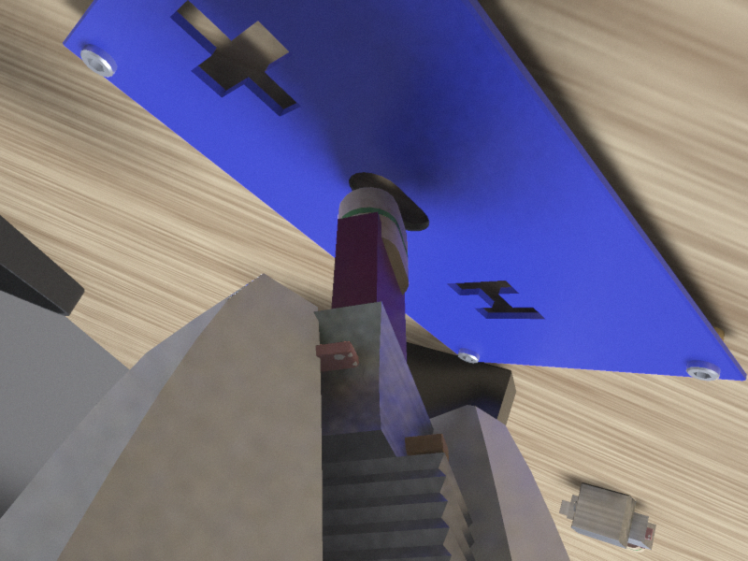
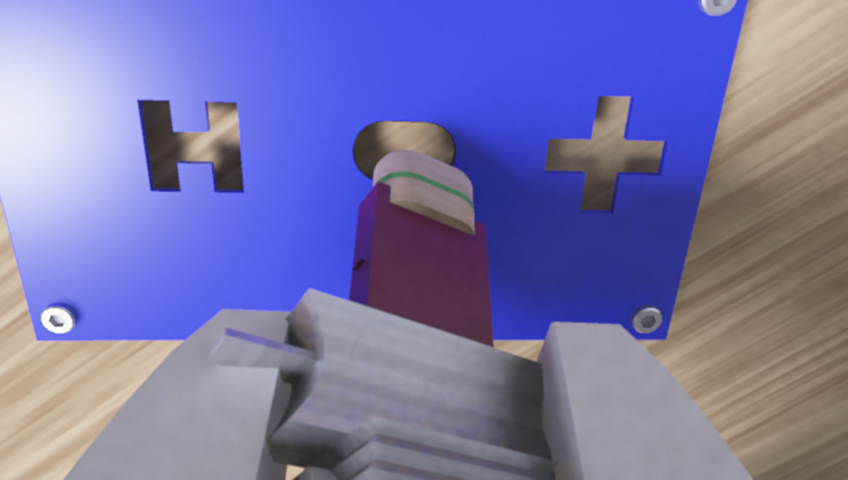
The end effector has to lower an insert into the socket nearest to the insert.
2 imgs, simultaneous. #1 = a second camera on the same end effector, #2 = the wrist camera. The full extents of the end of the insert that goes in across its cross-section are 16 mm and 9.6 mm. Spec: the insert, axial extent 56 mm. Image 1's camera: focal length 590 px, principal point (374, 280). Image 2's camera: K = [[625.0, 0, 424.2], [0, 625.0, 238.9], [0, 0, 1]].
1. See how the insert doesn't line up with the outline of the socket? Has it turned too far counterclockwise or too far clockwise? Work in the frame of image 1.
clockwise
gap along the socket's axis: 6 mm
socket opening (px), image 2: (404, 152)
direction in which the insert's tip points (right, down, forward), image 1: [0.01, -0.77, 0.64]
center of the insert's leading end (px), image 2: (423, 179)

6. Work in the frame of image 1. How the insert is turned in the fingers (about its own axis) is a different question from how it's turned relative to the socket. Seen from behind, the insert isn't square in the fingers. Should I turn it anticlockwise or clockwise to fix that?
anticlockwise

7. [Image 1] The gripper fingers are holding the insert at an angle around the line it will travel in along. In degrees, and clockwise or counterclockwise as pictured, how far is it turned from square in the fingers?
27.4 degrees, clockwise
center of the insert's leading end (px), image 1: (373, 222)
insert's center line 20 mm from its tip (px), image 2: (422, 284)

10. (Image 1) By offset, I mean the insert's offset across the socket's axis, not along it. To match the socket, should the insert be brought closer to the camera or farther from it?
Farther

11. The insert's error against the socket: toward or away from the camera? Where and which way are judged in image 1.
Toward

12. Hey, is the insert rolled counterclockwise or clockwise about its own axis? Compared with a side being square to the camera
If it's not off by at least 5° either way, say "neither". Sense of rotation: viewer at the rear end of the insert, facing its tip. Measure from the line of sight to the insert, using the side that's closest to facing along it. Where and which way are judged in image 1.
counterclockwise

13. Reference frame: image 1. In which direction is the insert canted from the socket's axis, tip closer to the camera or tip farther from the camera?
farther
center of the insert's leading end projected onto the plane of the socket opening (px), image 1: (387, 191)
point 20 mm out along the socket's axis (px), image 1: (344, 303)
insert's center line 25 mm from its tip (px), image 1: (371, 350)
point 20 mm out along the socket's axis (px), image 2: (410, 196)
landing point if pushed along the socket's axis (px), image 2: (421, 166)
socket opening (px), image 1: (389, 203)

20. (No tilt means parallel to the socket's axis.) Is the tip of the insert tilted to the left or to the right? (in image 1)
The tip is tilted to the left.

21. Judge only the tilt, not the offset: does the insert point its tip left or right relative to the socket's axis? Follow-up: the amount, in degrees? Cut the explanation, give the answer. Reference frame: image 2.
7.6° right

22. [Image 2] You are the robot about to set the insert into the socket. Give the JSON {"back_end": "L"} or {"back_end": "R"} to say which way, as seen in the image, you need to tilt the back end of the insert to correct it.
{"back_end": "R"}

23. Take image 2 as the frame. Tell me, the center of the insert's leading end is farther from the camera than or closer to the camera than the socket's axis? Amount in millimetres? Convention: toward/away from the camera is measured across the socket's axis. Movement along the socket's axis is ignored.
3 mm farther
